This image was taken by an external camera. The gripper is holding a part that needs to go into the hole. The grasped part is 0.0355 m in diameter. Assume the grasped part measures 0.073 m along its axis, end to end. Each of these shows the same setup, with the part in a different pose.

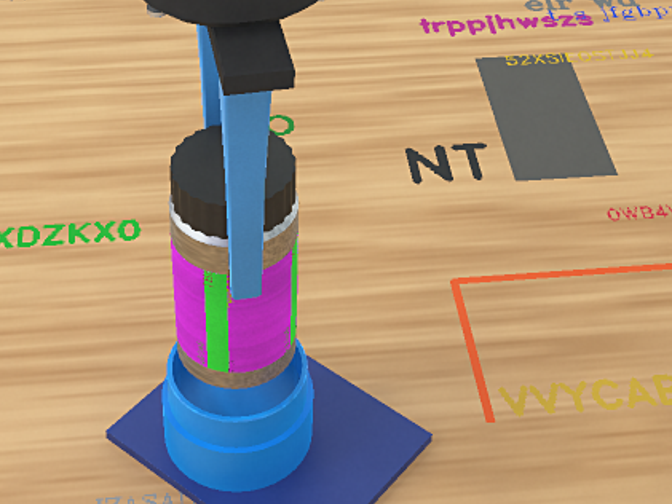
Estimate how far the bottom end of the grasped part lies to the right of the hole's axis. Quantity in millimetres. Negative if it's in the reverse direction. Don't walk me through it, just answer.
0.0
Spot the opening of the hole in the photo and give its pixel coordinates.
(237,365)

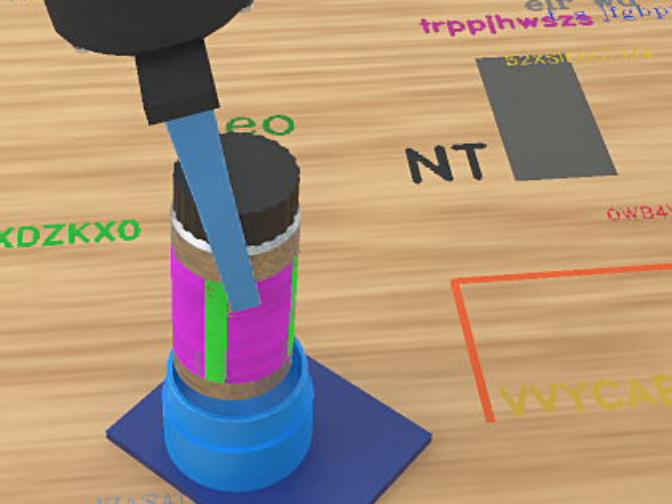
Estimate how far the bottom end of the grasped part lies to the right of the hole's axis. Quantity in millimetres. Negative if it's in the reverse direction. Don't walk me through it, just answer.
-1.3
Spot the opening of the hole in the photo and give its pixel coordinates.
(237,365)

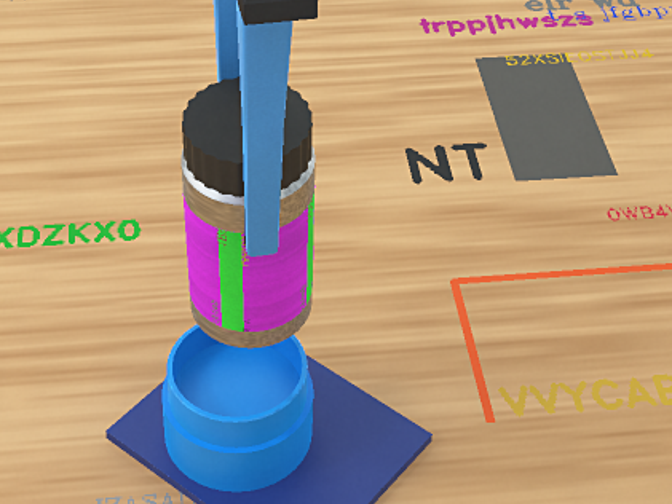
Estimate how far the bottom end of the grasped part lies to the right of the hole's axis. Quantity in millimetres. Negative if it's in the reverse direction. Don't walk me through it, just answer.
4.5
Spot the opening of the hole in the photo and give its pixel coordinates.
(237,365)

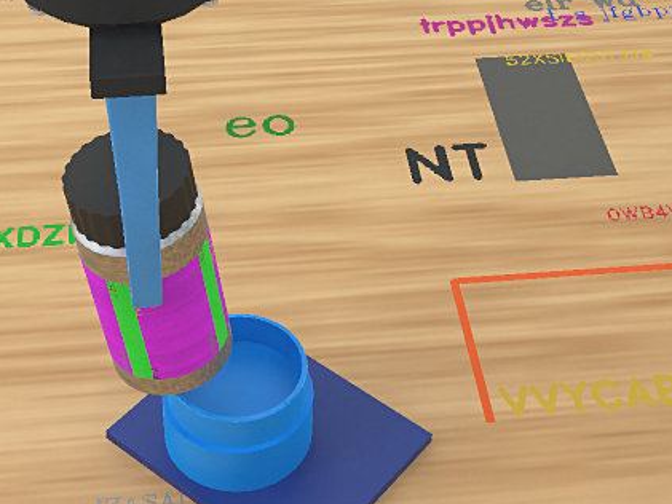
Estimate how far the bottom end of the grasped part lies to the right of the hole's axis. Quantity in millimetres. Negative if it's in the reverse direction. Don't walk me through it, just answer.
-18.7
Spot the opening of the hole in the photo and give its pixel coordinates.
(237,365)

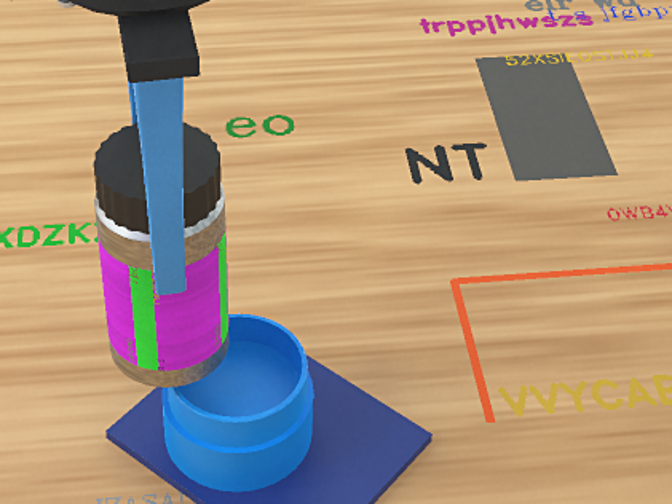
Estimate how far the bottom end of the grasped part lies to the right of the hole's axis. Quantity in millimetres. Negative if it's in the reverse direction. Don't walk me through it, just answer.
-19.9
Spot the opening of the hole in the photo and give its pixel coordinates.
(237,365)

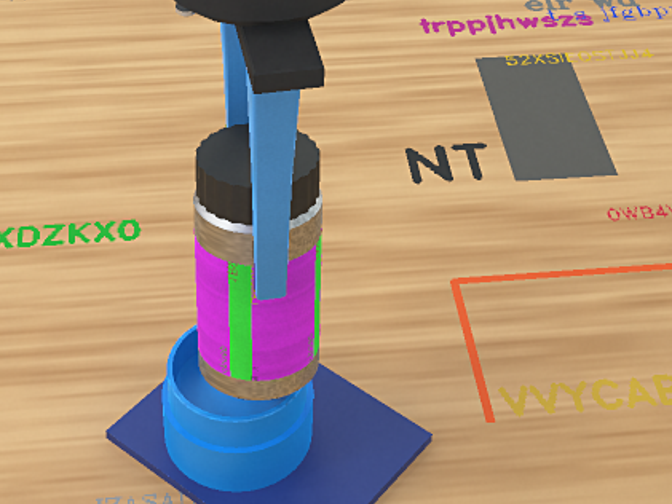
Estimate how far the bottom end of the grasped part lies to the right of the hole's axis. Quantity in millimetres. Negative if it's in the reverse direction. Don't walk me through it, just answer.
6.5
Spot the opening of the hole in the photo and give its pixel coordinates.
(237,365)

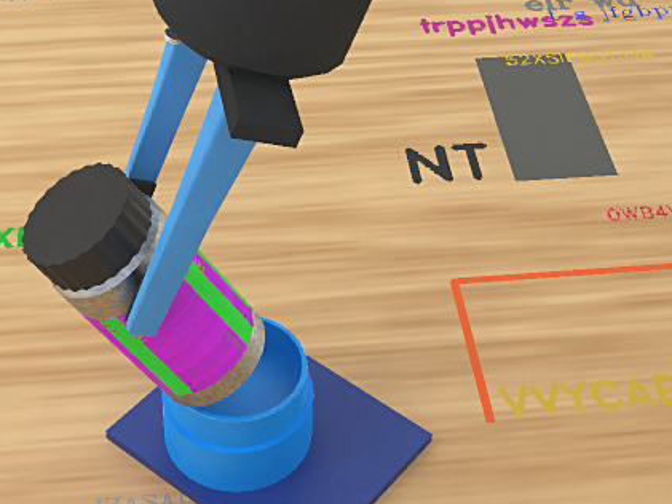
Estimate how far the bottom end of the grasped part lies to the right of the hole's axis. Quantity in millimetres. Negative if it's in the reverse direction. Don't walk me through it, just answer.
-6.2
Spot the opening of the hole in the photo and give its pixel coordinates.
(237,365)

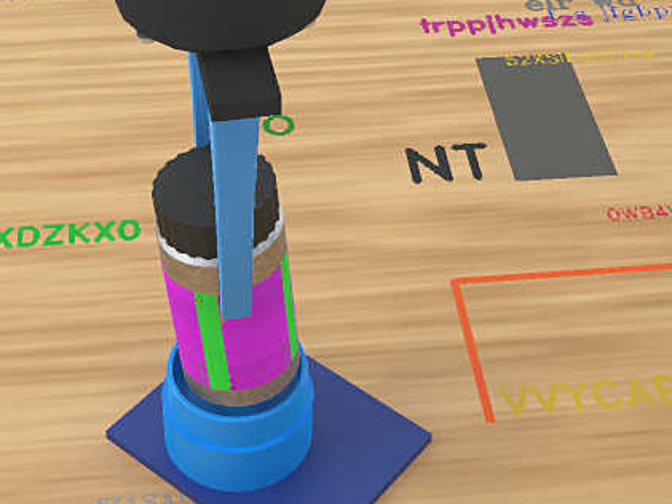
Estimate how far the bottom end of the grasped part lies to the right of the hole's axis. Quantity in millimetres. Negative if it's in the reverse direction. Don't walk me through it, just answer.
1.4
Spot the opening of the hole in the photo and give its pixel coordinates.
(237,365)
